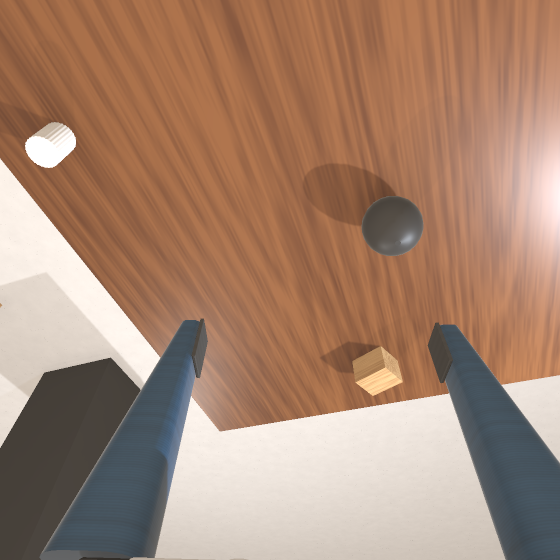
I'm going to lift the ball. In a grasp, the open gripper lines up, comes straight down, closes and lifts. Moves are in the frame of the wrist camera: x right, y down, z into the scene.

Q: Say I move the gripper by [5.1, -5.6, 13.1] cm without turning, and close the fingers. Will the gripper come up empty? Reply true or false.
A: false

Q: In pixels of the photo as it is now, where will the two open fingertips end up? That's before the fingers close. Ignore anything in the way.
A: [320, 219] and [434, 220]

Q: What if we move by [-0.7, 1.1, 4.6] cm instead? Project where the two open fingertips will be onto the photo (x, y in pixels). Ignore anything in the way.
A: [208, 341] and [375, 344]

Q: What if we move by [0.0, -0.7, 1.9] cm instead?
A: [215, 306] and [412, 309]

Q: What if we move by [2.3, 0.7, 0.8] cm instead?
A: [276, 348] and [489, 352]
